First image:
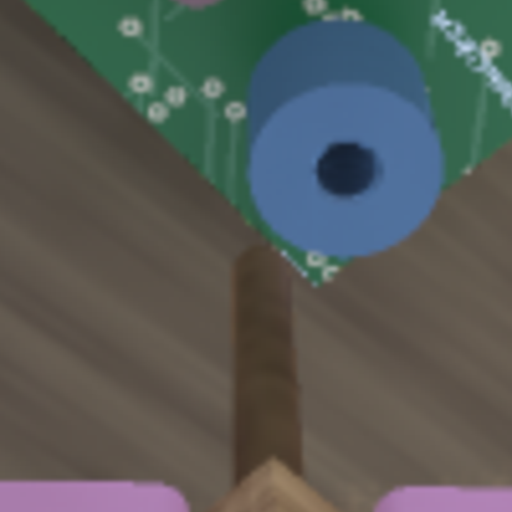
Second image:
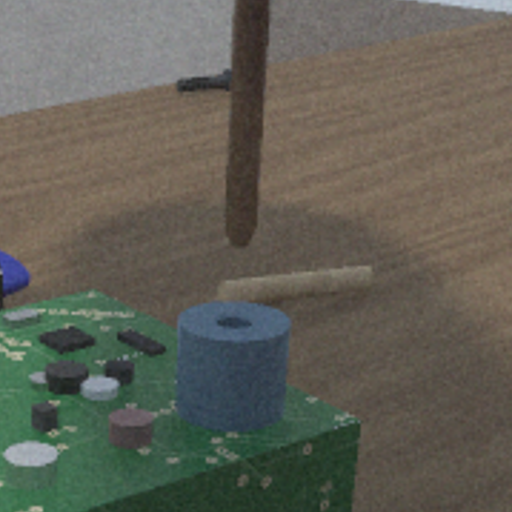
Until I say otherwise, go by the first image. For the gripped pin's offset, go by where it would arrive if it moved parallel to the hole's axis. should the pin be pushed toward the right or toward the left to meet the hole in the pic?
toward the right
